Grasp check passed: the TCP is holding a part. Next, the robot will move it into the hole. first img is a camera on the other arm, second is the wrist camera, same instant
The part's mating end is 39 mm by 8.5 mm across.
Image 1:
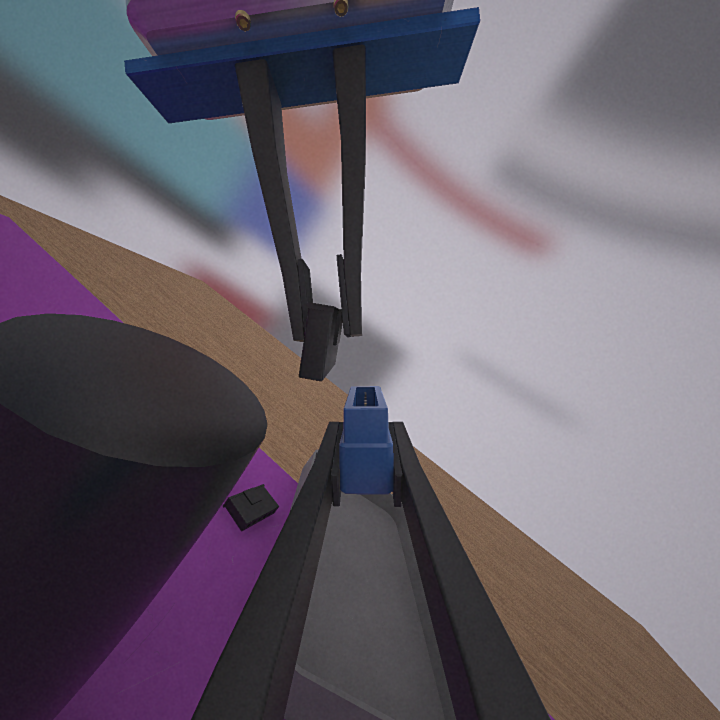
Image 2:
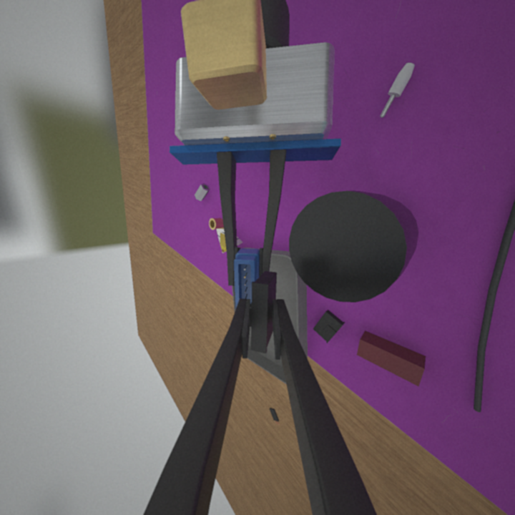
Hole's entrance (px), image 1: (365, 395)
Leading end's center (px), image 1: (319, 369)
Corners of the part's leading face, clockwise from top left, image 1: (297, 377), (318, 361), (335, 364), (322, 382)
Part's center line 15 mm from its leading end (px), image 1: (325, 334)
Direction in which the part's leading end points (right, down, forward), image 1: [-0.17, 0.98, 0.12]
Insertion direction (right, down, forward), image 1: [0.01, 1.00, 0.04]
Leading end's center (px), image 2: (269, 299)
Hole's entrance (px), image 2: (244, 289)
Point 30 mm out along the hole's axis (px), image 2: (235, 312)
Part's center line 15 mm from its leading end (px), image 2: (264, 309)
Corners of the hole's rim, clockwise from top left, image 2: (238, 263), (250, 264), (250, 313), (239, 312)
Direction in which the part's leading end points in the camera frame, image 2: [0.31, -0.19, 0.93]
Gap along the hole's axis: 10.4 mm
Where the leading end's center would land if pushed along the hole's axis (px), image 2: (270, 292)
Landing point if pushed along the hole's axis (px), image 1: (320, 394)
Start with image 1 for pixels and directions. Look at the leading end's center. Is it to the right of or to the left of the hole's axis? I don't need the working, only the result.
Left
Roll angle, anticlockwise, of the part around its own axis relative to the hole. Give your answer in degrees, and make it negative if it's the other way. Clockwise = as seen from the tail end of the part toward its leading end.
0.0
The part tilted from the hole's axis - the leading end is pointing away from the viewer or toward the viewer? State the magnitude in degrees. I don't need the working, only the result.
Away, 5.3°
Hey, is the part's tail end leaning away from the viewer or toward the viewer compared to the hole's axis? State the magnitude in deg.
Toward, 5.3°
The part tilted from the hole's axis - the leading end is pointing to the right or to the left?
Left
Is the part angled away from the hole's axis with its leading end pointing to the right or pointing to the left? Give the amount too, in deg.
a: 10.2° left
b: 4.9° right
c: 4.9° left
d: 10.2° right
a
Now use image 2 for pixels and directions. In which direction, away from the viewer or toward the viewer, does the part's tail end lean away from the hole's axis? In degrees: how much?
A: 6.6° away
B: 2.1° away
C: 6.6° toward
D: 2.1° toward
D
